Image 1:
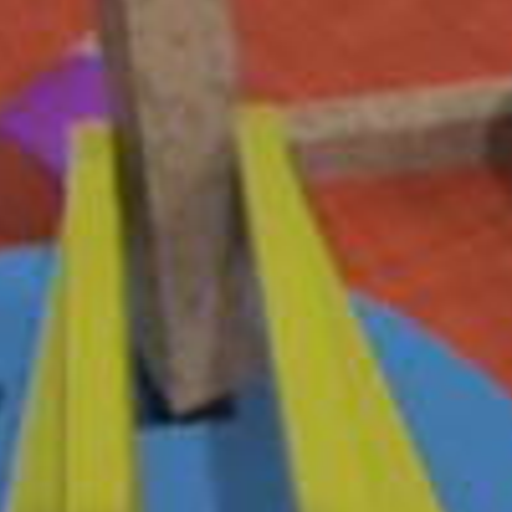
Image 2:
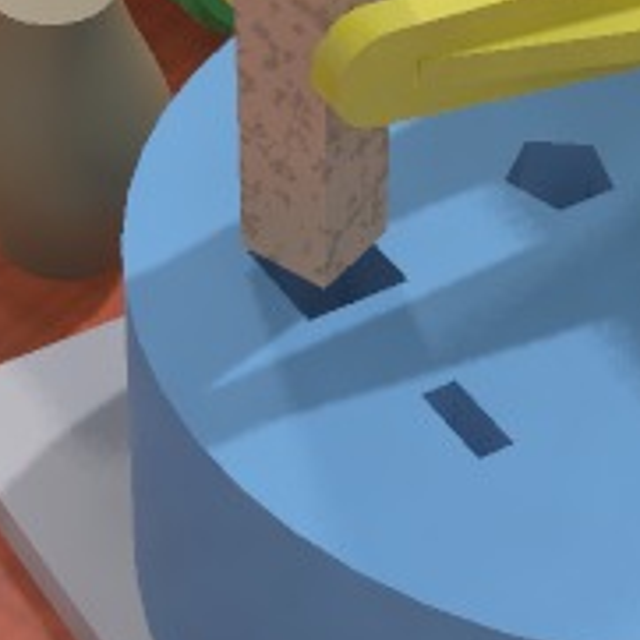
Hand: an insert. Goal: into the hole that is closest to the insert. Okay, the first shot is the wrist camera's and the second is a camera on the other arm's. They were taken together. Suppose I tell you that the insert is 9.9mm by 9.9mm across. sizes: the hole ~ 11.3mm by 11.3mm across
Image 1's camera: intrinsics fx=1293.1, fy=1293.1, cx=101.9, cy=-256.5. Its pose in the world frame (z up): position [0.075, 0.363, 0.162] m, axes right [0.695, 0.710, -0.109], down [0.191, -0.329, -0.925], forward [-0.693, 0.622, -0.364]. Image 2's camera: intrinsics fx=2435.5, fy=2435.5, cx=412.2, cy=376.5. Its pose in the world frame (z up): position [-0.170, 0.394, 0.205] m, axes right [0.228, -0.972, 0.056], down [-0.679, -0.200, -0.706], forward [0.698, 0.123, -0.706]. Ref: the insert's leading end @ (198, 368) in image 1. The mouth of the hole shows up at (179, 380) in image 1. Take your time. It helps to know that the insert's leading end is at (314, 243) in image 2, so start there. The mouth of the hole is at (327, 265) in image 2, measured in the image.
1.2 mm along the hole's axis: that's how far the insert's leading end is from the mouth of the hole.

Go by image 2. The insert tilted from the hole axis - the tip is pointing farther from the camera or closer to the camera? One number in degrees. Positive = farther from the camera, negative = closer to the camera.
1.2
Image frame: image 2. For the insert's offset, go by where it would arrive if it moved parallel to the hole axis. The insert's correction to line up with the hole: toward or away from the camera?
Toward
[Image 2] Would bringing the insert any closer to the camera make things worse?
No
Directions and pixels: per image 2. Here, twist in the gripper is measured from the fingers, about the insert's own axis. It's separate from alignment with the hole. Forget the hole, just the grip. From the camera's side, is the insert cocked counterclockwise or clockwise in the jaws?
counterclockwise
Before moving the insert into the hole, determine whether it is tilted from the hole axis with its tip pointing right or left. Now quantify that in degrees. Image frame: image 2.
right, 1.7°
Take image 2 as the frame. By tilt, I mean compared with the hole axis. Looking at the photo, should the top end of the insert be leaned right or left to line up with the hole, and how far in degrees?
Right, 1.7°
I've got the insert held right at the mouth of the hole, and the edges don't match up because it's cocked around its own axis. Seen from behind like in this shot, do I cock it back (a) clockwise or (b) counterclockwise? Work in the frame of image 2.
a
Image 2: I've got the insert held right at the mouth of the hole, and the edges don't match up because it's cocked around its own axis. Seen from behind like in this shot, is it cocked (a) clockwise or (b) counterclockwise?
b
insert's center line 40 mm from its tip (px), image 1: (162, 46)
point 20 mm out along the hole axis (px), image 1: (162, 233)
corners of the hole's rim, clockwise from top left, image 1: (125, 343), (226, 333), (238, 419), (129, 430)
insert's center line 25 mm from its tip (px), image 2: (313, 36)
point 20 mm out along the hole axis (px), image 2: (334, 101)
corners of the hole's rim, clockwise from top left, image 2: (246, 251), (345, 212), (409, 280), (308, 321)
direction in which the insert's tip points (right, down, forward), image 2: [-0.03, 0.69, 0.72]
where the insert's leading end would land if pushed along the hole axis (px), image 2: (314, 253)
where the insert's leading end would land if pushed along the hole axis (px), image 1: (199, 376)
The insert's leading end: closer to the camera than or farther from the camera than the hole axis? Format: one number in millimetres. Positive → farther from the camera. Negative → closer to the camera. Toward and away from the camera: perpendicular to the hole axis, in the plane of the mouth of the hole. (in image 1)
0.2
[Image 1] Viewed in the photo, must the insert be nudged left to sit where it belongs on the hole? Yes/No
Yes
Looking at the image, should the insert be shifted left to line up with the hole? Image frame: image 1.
Yes
